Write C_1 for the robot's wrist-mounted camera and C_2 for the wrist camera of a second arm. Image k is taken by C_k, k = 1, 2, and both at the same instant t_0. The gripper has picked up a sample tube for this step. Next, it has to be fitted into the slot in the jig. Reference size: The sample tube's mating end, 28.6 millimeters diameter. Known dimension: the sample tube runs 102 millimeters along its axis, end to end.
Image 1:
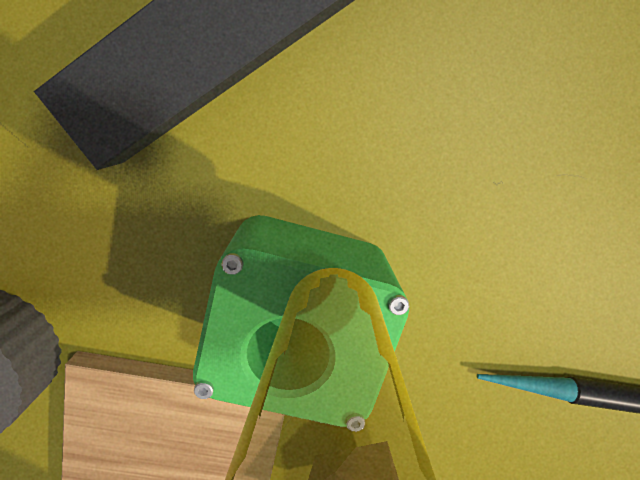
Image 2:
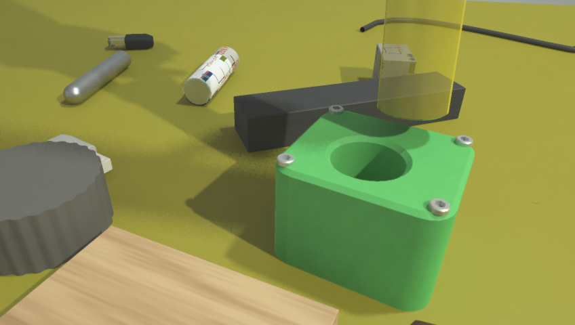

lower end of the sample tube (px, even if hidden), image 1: (333, 311)
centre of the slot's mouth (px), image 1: (288, 358)
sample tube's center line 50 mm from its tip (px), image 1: (331, 400)
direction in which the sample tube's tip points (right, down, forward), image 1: [0.04, -0.17, 0.99]
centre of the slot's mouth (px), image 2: (368, 156)
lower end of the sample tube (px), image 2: (411, 110)
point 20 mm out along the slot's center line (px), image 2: (375, 109)
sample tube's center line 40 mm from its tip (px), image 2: (424, 8)
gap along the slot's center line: 10.7 mm
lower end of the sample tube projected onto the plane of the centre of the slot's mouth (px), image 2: (407, 133)
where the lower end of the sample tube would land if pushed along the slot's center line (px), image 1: (331, 297)
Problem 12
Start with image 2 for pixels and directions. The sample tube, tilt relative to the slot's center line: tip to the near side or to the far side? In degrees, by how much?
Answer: near side, 8°
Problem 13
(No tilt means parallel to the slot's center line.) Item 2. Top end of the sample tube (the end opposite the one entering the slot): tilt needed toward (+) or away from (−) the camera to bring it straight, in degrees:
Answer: 8°
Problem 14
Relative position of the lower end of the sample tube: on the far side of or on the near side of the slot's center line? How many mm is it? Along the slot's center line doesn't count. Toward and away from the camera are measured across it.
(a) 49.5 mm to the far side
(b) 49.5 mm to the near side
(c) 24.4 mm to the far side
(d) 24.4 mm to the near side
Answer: c
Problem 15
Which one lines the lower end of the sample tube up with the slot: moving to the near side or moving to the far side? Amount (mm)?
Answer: near side, 24.4 mm
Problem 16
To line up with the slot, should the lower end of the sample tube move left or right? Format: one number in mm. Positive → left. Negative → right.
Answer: 13.6
